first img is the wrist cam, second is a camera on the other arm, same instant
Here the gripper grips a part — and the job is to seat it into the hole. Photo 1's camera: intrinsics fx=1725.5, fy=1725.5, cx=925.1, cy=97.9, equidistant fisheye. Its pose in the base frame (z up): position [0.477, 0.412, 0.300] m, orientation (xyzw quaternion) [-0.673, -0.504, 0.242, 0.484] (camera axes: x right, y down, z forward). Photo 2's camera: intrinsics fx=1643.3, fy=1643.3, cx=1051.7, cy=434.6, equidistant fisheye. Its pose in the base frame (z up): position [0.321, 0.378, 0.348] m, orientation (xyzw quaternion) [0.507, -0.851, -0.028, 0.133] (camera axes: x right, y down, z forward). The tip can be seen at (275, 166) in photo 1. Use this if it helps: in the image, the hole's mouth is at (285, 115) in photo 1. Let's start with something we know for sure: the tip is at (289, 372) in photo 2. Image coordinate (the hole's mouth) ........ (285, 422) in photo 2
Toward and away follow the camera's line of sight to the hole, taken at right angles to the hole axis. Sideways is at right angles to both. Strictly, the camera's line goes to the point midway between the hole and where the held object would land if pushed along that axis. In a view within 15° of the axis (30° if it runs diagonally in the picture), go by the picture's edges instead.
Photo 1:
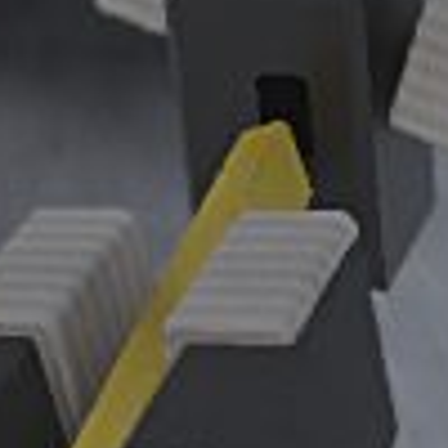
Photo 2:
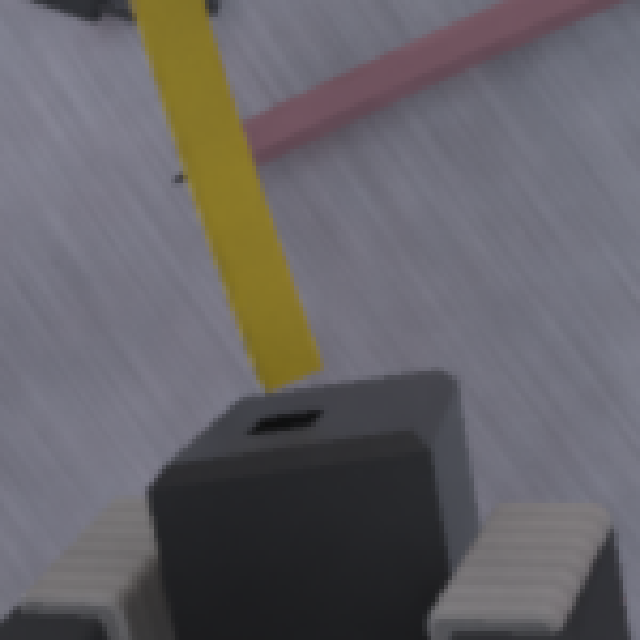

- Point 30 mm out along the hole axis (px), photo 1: (173, 261)
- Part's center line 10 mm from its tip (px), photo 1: (258, 201)
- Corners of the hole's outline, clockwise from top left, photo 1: (254, 72), (307, 75), (315, 158), (263, 154)
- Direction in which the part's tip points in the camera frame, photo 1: [-0.19, -0.30, 0.94]
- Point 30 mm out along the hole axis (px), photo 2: (239, 46)
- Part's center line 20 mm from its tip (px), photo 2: (209, 141)
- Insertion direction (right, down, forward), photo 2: [0.08, 0.97, 0.21]
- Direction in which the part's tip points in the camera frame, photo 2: [0.22, 0.90, 0.37]
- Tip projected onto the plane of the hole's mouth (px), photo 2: (295, 413)
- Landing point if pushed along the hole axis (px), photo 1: (287, 151)
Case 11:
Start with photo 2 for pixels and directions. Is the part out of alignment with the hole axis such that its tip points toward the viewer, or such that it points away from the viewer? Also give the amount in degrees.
Away, 5°
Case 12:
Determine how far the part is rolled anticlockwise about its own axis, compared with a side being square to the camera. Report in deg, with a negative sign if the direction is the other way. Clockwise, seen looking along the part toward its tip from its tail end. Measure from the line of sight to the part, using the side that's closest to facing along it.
+4
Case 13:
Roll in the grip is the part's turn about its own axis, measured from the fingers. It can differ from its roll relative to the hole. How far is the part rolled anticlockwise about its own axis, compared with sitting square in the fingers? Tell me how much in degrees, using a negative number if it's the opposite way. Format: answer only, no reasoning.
+12
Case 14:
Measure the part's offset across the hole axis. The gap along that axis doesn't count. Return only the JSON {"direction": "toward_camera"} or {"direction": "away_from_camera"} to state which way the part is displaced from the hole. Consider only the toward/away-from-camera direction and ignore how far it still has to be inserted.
{"direction": "away_from_camera"}
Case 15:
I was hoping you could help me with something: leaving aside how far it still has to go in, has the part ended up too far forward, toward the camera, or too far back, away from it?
back
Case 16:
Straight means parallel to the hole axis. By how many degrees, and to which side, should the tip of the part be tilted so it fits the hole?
12° to the left
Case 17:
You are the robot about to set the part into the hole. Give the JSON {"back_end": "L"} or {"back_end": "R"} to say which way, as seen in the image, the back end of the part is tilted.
{"back_end": "L"}
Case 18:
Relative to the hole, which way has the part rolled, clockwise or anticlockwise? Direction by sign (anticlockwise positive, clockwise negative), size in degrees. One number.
+16
